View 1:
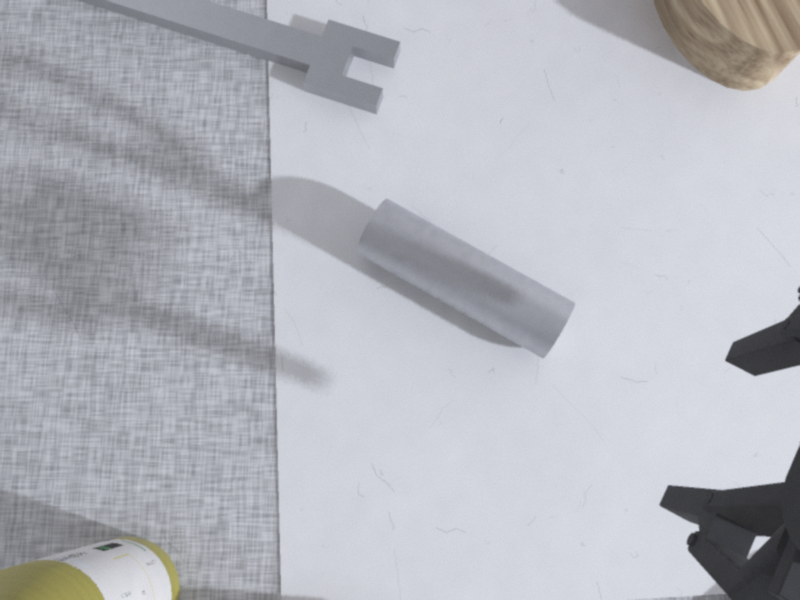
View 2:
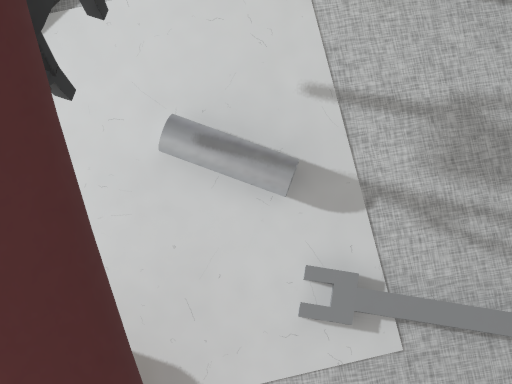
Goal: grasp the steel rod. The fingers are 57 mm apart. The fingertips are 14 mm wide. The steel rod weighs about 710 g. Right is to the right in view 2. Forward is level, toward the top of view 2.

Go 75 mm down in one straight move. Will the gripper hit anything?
No.
